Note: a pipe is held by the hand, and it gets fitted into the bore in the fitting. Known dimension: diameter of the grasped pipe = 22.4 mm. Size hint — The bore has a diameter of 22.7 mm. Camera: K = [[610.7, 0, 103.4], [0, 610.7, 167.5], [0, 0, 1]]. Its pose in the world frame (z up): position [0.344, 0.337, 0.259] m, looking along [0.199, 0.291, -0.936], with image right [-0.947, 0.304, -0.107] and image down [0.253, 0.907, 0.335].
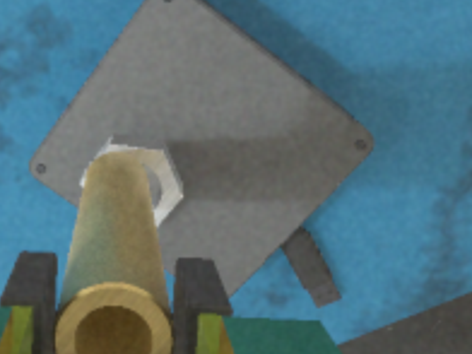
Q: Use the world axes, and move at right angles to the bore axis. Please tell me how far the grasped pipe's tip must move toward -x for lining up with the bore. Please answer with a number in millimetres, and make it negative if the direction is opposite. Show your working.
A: Move to the right ≈ 5.8 mm, along [-0.88, 0.47, 0.00]
Move further from the camera ≈ 3.3 mm, along [0.47, 0.88, 0.00]
x: 5.8 × -0.88 + 3.3 × 0.47 = -3.6 mm
=> 3.6
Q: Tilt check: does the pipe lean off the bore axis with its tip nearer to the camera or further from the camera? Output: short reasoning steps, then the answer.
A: If it were straight, the pipe would be seen about 22° from end-on
It's seen about 15° from end-on
Its tail end leans 22 - 15 = 7° nearer to the camera, so its tip points further from the camera
=> Further
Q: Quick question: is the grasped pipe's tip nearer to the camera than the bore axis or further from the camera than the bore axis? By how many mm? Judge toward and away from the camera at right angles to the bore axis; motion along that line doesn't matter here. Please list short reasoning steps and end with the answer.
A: Tip at (116, 182), bore at (130, 190)
Gap along the axis ≈ 3.0 mm
Pushed straight in, it lands at (117, 179)
Its miss has a component of 8.4 px nearer to the camera
Scale that way ≈ 2.56 px/mm
Offset = 8.4 / 2.56 = 3.3 mm
=> Nearer, 3.3 mm
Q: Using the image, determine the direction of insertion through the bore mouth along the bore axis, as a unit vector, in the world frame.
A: [0.00, 0.00, -1.00]
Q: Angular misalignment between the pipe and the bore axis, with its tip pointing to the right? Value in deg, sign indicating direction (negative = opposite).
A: -4
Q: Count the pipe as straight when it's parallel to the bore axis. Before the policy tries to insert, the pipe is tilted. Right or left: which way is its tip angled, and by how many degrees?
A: Left, 4 degrees
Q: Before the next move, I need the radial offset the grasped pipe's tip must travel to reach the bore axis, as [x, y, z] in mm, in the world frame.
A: [-3.5, 5.6, 0.0]
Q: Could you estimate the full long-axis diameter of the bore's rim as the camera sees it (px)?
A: 62 px
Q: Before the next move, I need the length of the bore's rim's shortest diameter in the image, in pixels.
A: 57 px
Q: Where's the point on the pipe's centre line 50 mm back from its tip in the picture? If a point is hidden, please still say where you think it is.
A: (115, 228)
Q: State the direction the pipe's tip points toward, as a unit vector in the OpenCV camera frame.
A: [0.02, -0.24, 0.97]
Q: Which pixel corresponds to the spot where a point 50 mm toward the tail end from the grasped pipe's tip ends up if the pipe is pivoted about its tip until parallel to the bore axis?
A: (100, 245)
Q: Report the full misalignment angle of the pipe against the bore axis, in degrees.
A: 8 degrees
